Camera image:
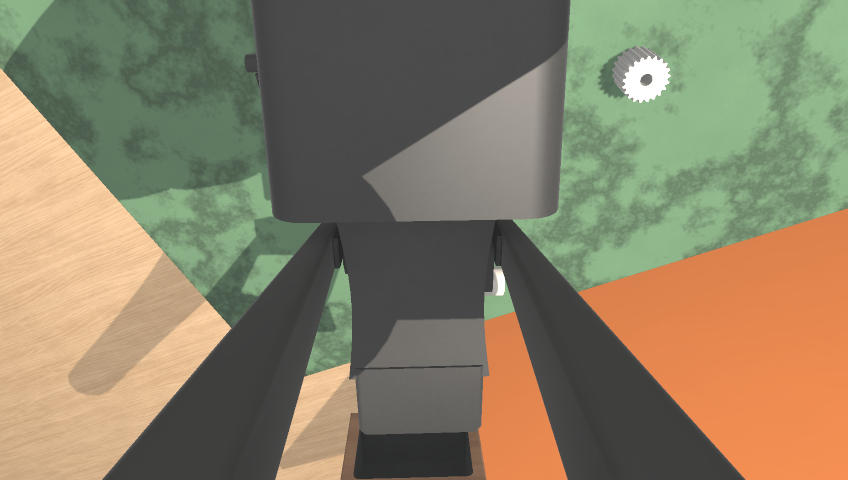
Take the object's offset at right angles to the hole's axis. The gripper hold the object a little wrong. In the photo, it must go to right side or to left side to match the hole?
Left side

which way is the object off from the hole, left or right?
right

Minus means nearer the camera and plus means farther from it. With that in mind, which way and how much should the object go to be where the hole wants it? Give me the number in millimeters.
-1.8 mm

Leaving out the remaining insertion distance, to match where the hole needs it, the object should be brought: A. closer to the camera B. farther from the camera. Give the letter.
A

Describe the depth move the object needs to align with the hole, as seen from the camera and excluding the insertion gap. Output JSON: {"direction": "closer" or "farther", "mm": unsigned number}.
{"direction": "closer", "mm": 1.8}
